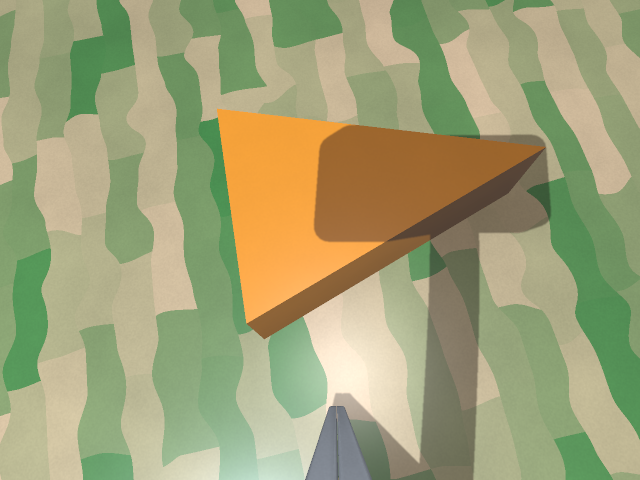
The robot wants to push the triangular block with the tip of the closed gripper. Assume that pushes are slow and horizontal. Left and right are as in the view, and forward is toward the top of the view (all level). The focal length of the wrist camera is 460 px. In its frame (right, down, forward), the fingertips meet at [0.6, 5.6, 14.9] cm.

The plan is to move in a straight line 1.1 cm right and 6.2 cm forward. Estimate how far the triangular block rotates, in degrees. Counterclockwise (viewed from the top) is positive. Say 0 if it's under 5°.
14
